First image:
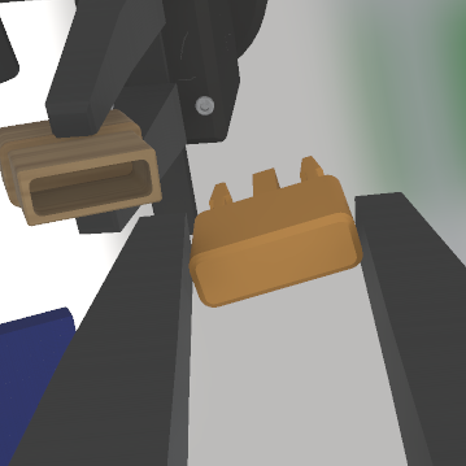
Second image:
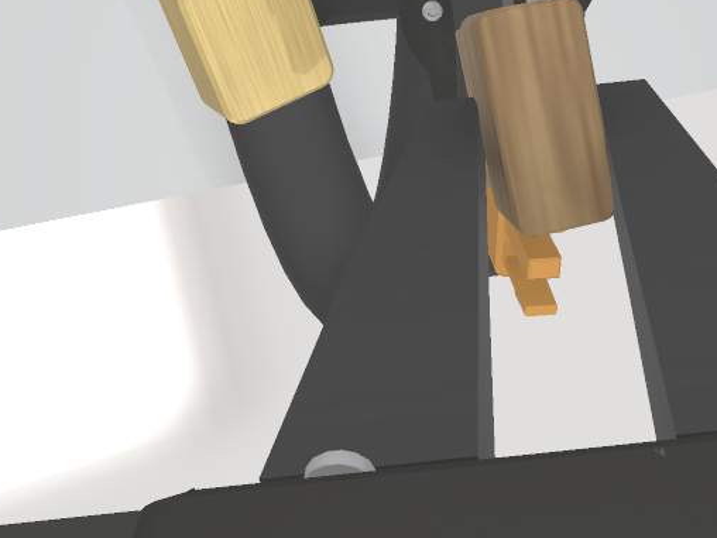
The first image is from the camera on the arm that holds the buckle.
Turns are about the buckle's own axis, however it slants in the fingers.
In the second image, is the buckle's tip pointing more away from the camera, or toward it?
toward
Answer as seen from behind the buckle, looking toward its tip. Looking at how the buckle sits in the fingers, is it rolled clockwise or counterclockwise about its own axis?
counterclockwise
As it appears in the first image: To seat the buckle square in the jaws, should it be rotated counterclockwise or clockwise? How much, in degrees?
clockwise, 12°
